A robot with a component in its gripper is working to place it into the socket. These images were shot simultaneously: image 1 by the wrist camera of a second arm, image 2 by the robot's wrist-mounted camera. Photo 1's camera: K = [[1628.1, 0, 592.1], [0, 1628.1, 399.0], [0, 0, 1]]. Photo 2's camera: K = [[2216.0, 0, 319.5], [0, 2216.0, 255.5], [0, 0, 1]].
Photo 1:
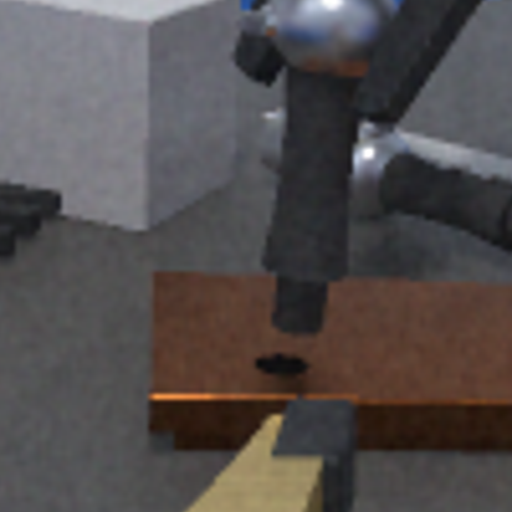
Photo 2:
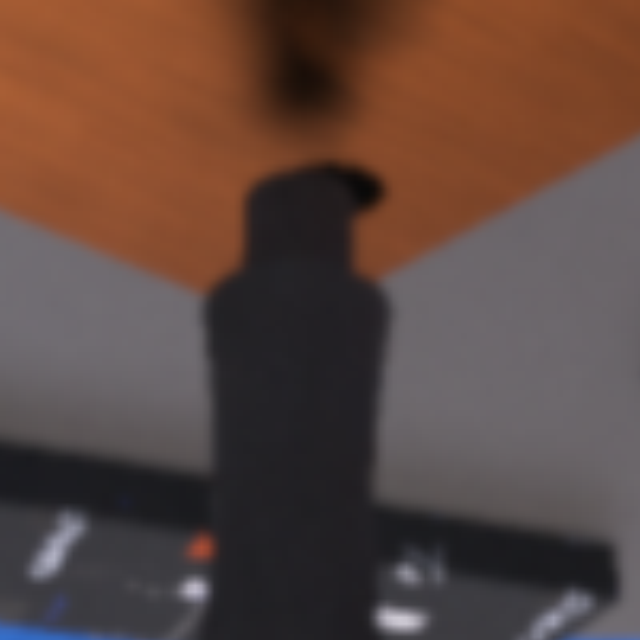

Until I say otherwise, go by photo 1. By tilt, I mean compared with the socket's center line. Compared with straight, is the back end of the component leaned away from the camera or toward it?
Away from the camera

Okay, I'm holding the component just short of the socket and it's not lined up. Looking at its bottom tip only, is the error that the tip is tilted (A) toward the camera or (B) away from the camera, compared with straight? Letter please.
A

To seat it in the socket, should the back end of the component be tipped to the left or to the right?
left

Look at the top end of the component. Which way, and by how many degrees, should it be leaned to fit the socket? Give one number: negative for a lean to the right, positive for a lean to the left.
+3°

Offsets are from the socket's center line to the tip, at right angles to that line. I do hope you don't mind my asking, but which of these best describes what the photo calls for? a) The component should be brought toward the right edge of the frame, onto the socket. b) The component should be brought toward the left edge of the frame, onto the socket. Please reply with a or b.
b

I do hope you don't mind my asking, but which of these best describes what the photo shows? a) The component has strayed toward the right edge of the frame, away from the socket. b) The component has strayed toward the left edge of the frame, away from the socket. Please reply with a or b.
a

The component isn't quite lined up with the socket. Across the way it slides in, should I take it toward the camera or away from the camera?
toward

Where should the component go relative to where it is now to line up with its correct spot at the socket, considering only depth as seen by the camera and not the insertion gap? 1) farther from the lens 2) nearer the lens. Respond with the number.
2

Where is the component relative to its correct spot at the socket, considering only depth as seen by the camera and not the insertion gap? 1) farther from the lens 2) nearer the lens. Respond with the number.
1
